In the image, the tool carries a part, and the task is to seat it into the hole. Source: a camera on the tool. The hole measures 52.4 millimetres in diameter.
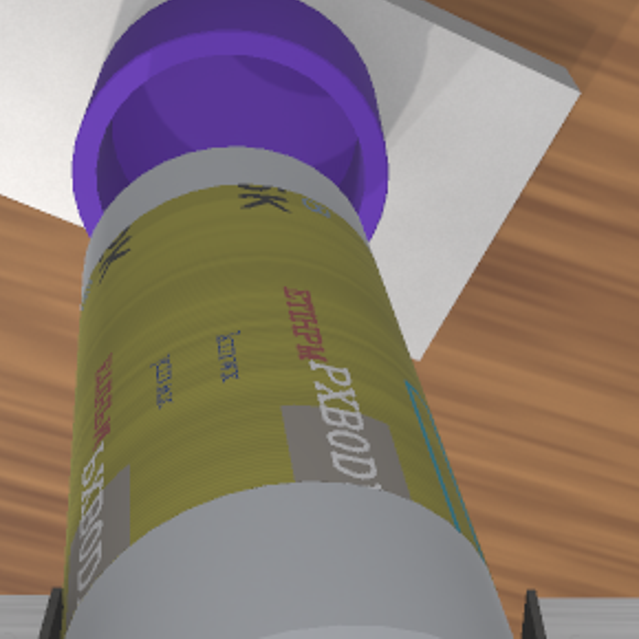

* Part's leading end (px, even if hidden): (228, 270)
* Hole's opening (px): (231, 180)
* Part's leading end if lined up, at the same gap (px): (226, 249)
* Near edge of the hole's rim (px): (240, 55)
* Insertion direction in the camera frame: [-0.07, -0.38, 0.92]

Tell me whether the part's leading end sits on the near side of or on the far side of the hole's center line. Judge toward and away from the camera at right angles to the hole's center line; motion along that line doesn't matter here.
Far side

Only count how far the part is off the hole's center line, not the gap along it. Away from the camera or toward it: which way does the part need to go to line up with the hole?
toward

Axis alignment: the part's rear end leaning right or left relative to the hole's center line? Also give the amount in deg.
6° right

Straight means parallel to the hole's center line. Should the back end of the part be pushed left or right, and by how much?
Left, 6°
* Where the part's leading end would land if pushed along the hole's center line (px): (233, 199)
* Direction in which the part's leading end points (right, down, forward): [-0.18, -0.39, 0.91]
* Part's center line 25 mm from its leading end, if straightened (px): (222, 349)
